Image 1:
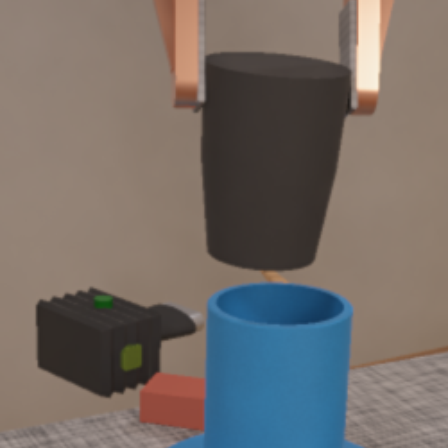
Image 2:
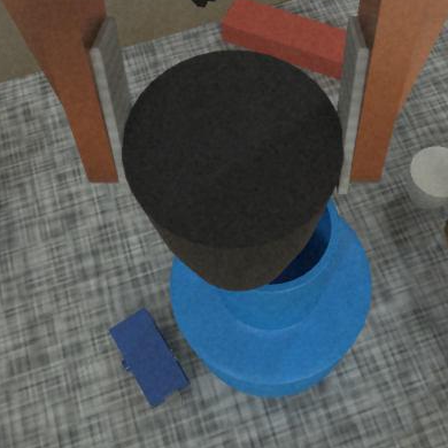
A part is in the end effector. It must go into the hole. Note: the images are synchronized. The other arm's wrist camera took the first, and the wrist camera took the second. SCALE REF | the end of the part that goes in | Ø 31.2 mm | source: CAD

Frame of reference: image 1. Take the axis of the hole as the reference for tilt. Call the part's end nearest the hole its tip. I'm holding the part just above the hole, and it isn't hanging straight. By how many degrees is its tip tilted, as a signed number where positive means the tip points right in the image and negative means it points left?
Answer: -3°
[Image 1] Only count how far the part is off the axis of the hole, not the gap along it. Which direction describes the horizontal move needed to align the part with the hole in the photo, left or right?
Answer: Right
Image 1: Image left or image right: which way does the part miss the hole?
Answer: Image left
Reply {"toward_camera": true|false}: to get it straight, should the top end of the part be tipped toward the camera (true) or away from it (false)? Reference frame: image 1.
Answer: {"toward_camera": false}
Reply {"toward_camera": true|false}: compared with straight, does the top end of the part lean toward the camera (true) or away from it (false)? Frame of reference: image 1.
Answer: {"toward_camera": true}
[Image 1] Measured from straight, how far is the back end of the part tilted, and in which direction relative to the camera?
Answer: 2°, toward the camera
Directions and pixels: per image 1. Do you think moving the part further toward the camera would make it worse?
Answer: Yes
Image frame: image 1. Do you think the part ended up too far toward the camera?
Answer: Yes
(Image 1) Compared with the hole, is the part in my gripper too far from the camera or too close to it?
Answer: It's too close to the camera.
